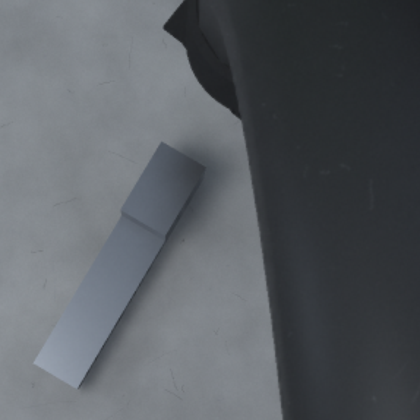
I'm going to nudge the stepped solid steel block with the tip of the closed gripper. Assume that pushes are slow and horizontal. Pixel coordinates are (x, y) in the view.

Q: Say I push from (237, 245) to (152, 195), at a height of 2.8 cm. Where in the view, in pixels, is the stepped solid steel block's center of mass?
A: (132, 246)

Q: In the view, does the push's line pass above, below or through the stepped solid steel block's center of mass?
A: Above it

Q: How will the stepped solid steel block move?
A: It slides, and turns counterclockwise by about 20° (seen from above).
